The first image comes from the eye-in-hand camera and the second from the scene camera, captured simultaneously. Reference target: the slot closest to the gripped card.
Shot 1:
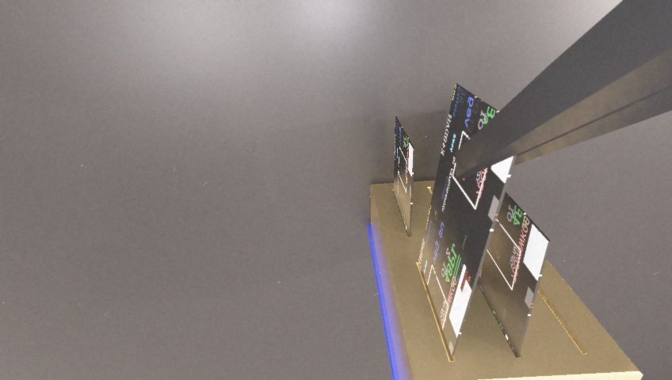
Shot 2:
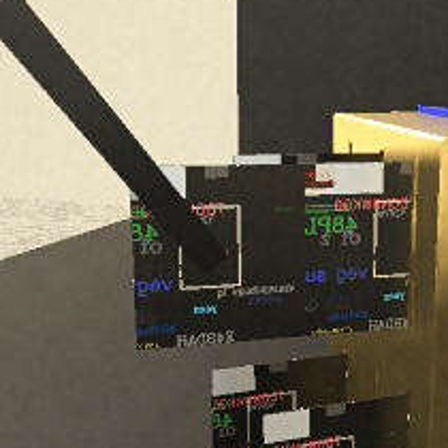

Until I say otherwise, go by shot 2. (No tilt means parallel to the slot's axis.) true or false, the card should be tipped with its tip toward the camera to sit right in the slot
false
